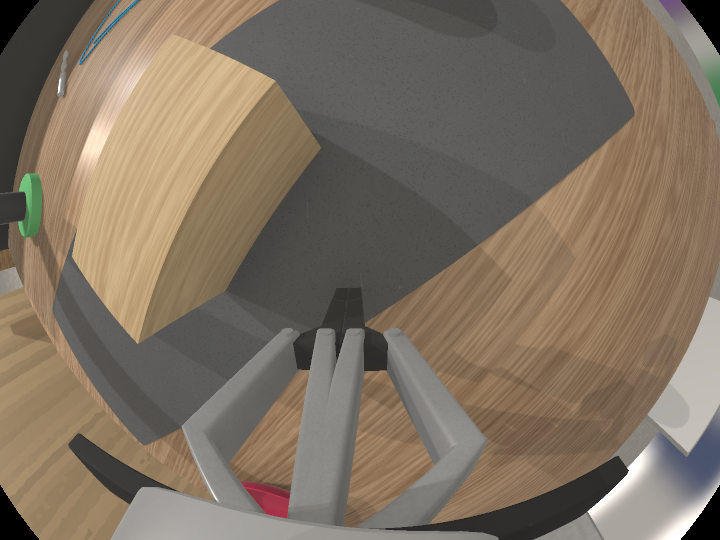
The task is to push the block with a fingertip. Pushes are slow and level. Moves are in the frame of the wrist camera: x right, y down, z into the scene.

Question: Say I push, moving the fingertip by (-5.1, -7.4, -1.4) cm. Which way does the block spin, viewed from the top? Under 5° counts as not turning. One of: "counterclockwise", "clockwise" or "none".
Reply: counterclockwise
